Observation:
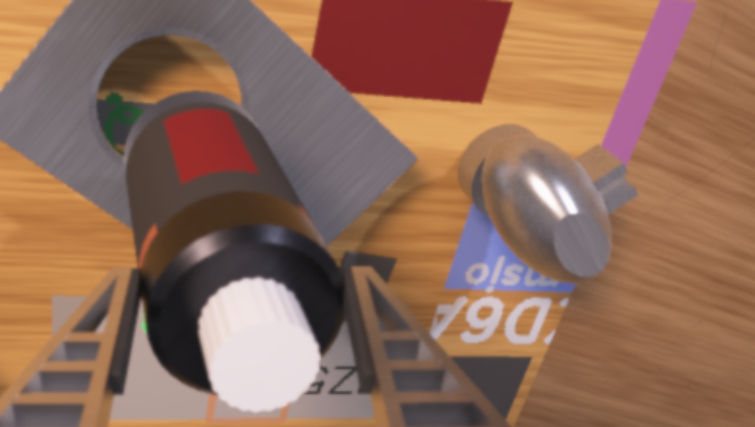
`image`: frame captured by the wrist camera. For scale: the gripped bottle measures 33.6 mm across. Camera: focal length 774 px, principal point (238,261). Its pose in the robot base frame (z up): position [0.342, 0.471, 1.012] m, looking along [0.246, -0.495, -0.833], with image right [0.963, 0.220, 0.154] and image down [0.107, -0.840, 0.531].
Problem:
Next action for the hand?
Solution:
Tilt the gripped bottle's tail end 2 deg away from the camera, pivoting on its leading end. Move the gripped bottle 3.1 mm left. Then slide it straight in.

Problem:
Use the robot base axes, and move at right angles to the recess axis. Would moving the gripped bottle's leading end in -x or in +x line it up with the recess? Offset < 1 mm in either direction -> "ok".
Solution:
-x

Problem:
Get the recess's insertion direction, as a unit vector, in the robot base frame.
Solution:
[0.00, 0.00, -1.00]

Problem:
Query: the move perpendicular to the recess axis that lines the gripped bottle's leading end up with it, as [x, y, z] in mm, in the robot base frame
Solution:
[-3.6, 0.5, 0.0]
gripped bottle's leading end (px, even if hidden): (193,156)
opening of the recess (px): (170,108)
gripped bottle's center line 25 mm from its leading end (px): (208,200)
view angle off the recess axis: 22 deg
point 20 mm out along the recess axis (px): (176,138)
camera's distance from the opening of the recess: 21.4 cm
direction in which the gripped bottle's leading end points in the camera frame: [-0.18, -0.49, 0.85]
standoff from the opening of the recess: 28.3 mm
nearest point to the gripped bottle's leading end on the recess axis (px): (179,152)
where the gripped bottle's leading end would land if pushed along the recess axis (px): (182,112)
